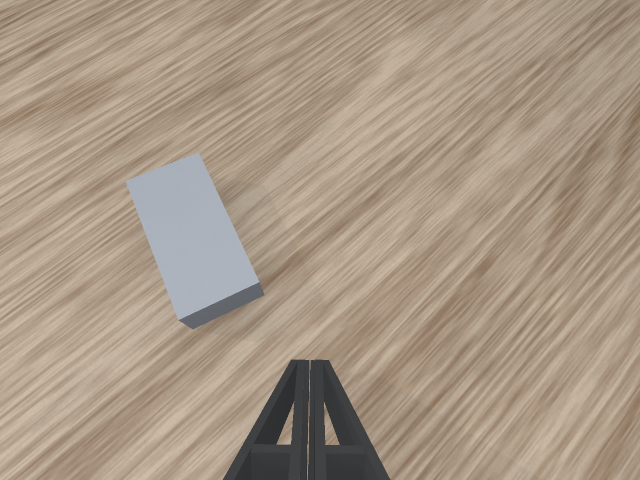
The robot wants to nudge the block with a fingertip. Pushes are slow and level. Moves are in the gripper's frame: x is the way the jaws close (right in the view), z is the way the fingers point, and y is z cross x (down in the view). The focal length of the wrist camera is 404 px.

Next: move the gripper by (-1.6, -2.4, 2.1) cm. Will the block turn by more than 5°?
Yes
